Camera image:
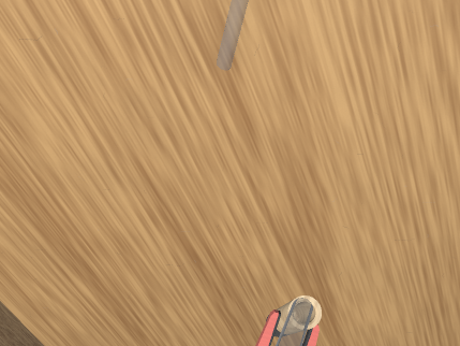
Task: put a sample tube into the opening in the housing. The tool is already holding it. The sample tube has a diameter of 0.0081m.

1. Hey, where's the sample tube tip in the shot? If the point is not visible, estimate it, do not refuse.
(302, 306)
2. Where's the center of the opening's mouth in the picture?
(305, 312)
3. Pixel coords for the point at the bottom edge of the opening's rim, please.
(304, 323)
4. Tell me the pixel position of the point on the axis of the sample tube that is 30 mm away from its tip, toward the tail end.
(291, 337)
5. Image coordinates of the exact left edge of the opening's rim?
(293, 312)
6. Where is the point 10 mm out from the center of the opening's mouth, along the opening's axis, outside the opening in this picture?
(310, 310)
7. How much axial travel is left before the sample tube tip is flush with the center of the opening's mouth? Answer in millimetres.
Can't tell exactly when looking along the axis: probably 0 to 21 mm. A look from the side would settle it.
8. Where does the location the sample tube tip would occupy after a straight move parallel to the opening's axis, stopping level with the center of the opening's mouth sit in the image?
(300, 307)
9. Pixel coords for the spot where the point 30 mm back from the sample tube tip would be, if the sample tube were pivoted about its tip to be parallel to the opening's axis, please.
(319, 298)
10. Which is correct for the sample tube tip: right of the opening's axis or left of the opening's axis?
Left
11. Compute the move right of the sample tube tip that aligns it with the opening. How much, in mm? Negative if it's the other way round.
2
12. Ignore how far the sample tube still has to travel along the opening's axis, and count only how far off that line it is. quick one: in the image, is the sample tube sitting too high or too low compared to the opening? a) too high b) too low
a
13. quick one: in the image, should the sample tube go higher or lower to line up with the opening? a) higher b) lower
b
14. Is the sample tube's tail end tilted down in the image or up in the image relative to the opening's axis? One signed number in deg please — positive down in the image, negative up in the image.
26
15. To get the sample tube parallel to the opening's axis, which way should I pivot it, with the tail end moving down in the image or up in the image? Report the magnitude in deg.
Up, 26 degrees
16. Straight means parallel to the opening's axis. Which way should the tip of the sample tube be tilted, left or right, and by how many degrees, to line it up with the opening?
Left, 16 degrees
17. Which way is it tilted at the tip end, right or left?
right
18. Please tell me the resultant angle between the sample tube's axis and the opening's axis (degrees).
31 degrees
